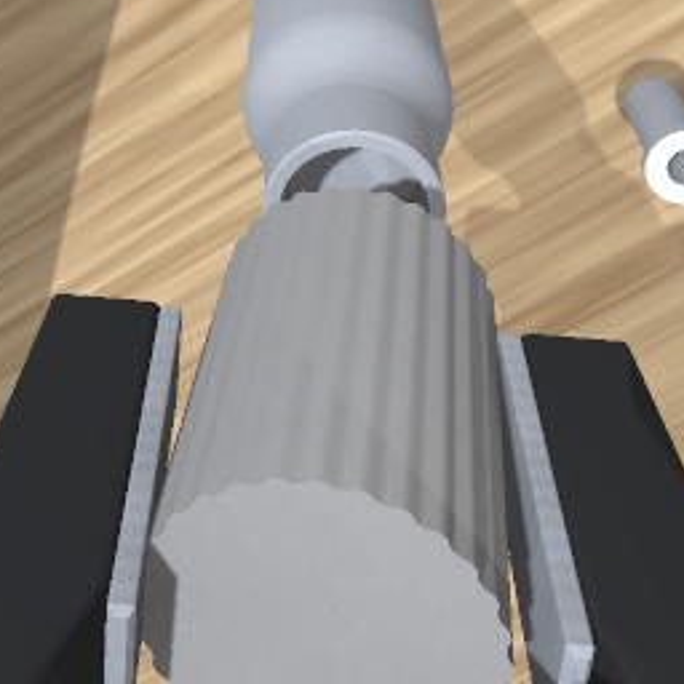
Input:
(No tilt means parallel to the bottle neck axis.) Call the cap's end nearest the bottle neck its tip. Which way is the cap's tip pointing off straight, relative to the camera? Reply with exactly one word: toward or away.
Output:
away

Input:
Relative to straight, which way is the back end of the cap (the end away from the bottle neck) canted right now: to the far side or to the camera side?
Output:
Camera side

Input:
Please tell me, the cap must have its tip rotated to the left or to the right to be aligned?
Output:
To the left.

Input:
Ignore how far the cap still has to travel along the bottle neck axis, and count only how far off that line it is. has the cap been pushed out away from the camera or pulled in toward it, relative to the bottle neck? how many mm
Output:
pushed out away from the camera, 1.5 mm

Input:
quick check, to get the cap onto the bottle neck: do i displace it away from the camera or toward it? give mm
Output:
toward the camera, 1.5 mm
